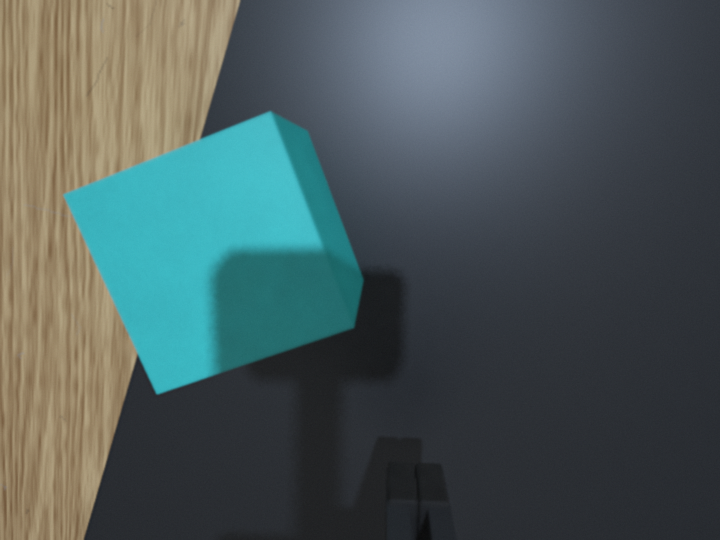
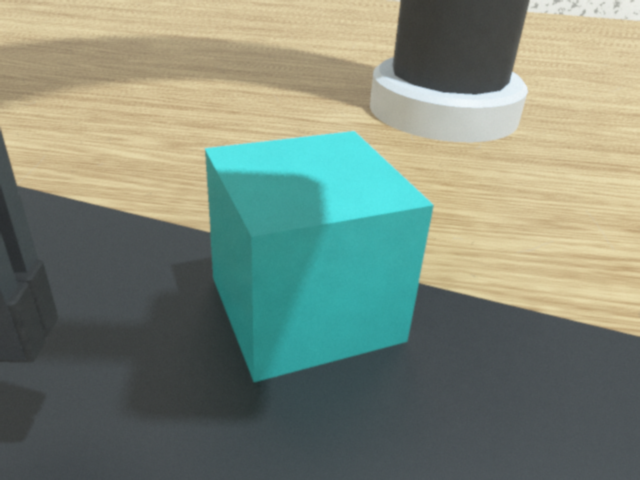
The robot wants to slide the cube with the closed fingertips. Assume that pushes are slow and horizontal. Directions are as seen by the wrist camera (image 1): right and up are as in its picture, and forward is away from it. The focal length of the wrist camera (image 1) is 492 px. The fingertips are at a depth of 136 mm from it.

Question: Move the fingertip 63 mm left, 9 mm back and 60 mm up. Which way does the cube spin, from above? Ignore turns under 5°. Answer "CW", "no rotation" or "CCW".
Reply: CW

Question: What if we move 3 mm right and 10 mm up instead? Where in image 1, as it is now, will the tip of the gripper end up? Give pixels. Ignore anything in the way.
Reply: [422, 460]
